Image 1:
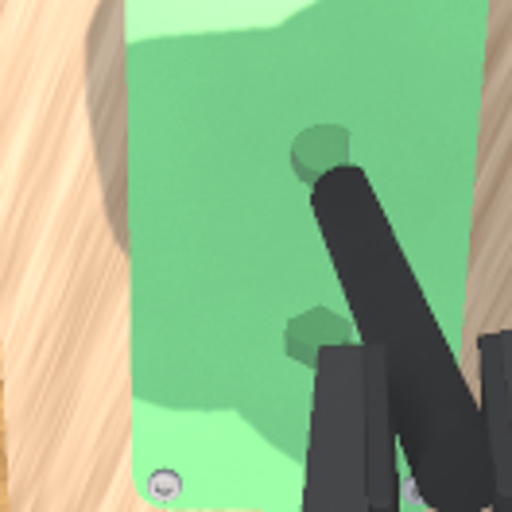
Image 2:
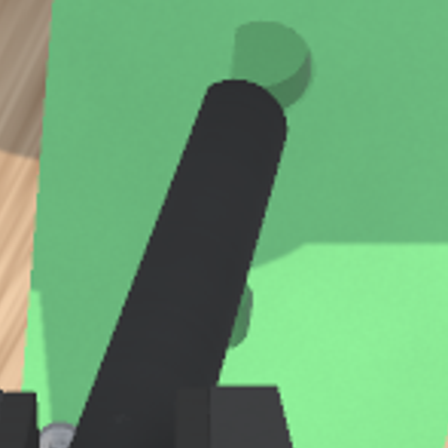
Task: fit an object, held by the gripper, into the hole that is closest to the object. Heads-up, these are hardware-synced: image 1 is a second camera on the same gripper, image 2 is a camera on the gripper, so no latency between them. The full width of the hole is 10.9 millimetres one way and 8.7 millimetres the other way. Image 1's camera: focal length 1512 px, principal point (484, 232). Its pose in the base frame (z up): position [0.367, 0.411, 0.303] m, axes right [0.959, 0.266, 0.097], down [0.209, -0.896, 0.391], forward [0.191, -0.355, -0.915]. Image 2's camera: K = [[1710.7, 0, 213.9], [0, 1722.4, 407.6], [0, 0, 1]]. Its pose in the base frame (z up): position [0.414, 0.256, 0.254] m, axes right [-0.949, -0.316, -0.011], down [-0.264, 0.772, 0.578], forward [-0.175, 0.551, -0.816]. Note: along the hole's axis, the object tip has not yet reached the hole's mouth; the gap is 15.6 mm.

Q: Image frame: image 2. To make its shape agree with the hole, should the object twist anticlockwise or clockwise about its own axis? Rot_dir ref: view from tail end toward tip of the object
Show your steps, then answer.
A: Across its tip, its midline runs from (198, 124) to (276, 129)
Matched to the hole, that would run from (198, 119) to (276, 134)
So it's rolled about 8° anticlockwise
So: clockwise
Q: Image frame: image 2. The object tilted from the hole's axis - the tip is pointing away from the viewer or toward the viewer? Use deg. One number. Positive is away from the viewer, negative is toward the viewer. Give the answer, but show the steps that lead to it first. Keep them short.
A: If it were straight, the object would be seen about 26° from end-on
It's seen about 26° from end-on
Its tail end leans 26 - 26 = 0°
So: 0
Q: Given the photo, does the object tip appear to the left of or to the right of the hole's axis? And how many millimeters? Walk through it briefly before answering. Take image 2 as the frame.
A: Tip at (237, 126), hole at (262, 70)
Gap along the axis ≈ 15.6 mm
Pushed straight in, it lands at (237, 64)
Its miss has a component of 25.3 px to the left
Scale that way ≈ 9.0 px/mm
Offset = 25.3 / 9.0 = 2.8 mm
So: 2.8 mm left
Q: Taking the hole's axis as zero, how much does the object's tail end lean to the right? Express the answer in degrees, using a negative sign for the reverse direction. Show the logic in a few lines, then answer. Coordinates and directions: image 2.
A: Tip at (237, 126)
50 mm back along its center line: (146, 396)
If it were straight, that would be at (237, 407)
The difference has a component of 90.9 px to the left
At about 12.52 px/mm, that's 90.9 / 12.52 = 7.3 mm
Its tail end leans asin(7.3 / 50) = 8° that way, so its tip points to the right
So: -8
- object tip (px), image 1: (345, 197)
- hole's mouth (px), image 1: (326, 158)
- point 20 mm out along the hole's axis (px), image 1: (326, 205)
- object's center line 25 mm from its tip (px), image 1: (375, 265)
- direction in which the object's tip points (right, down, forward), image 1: [-0.24, -0.39, 0.89]
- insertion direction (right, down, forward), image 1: [-0.10, -0.39, 0.92]
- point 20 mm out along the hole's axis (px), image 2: (265, 153)
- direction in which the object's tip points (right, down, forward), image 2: [0.16, -0.56, 0.81]
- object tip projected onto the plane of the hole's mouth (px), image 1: (344, 161)
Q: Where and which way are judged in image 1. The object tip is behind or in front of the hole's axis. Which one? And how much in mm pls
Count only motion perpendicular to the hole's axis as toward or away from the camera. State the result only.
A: 0.6 mm behind
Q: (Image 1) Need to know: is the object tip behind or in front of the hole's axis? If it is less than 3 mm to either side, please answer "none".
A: none
